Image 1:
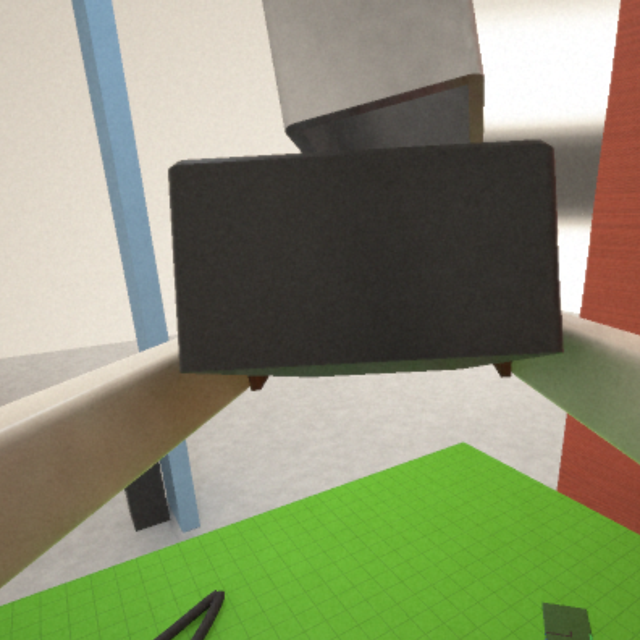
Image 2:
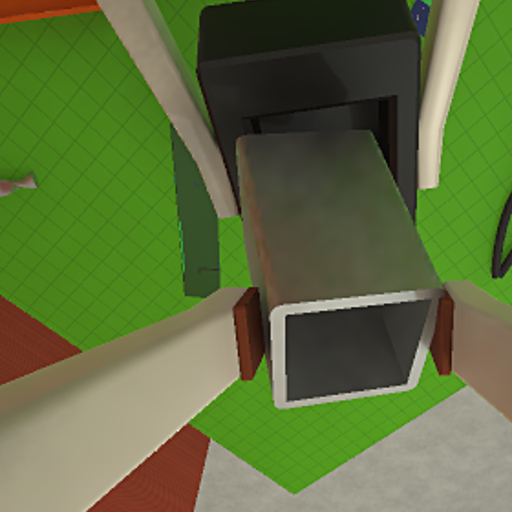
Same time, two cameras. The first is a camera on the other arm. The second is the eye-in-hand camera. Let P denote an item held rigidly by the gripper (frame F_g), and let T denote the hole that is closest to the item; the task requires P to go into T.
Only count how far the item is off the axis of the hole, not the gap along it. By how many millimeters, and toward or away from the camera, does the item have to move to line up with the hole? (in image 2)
4 mm away from the camera.
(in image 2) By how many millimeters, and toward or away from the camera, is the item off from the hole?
4 mm toward the camera.
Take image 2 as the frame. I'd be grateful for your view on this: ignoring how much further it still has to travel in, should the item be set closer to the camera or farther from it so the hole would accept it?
farther
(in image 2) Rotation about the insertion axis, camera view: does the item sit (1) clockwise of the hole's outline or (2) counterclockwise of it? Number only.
1
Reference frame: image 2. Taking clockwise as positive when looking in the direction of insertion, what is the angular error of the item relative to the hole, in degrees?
10°
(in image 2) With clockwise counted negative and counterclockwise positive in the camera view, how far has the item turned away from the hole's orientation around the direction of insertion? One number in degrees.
-10°
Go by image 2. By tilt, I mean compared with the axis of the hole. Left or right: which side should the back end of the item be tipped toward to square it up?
Left
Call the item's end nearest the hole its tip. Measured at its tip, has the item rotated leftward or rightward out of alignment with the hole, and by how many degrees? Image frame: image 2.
Leftward, 7°
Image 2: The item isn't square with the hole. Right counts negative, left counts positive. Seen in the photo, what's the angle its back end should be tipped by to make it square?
7°
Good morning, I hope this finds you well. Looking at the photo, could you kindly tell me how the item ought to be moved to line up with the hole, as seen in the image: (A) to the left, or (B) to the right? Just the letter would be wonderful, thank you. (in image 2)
B
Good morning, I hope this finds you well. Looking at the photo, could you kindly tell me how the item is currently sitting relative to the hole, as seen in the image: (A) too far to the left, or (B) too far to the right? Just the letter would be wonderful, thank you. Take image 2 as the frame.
A
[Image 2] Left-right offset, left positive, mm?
6 mm
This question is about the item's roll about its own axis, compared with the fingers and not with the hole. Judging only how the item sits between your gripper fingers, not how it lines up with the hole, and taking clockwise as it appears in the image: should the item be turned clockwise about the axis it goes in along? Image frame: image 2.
No
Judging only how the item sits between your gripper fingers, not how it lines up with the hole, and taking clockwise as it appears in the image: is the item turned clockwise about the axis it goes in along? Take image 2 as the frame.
Yes
